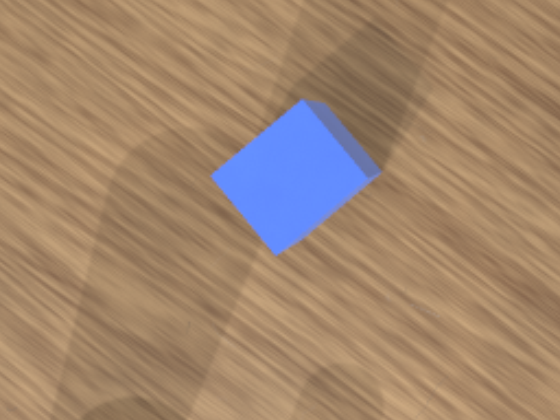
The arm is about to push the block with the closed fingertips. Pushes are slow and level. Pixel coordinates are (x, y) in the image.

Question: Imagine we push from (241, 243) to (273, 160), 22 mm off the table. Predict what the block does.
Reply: It slides, and turns clockwise by about 40° (seen from above).
